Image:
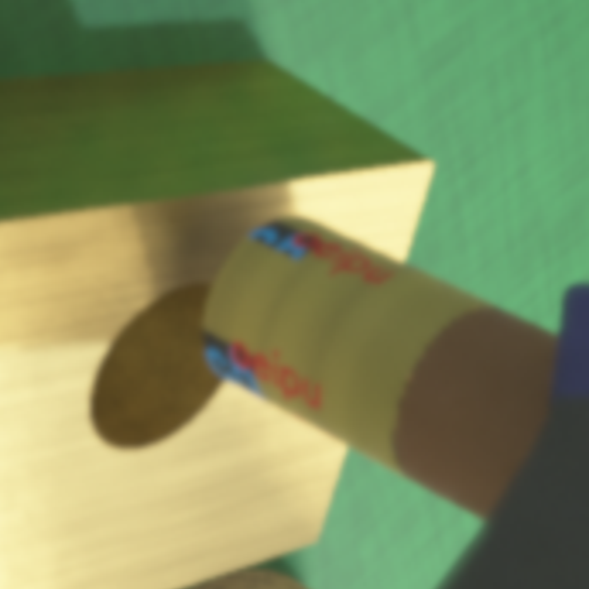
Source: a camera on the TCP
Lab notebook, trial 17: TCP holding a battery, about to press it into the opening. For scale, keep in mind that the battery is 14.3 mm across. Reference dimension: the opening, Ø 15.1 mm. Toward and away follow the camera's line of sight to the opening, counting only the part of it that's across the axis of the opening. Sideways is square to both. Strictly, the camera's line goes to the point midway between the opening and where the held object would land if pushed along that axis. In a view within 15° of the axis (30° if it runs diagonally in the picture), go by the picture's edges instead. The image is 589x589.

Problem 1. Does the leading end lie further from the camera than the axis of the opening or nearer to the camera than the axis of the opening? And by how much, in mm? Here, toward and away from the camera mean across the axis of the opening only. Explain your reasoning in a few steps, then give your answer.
Leading end at (269, 298), opening at (167, 367)
Gap along the axis ≈ 3.6 mm
Pushed straight in, it lands at (239, 277)
Its miss has a component of 1.9 px further from the camera
Scale that way ≈ 7.6 px/mm
Offset = 1.9 / 7.6 = 0.2 mm
Answer: further, 0.2 mm
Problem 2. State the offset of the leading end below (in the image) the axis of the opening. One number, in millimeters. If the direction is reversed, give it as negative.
-8.9
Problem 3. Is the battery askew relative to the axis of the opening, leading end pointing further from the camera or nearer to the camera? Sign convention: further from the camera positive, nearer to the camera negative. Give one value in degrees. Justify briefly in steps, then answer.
If it were straight, the battery would be seen about 54° from end-on
It's seen about 50° from end-on
Its back end leans 54 - 50 = 4° nearer to the camera, so its leading end points further from the camera
Answer: 4
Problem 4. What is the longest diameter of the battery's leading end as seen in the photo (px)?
182 px
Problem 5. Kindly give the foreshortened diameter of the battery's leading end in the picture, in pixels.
115 px
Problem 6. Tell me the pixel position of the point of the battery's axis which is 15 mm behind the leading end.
(406, 368)
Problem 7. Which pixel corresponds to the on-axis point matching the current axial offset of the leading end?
(197, 389)
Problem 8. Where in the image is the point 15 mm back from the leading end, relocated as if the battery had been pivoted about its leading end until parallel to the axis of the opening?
(400, 391)
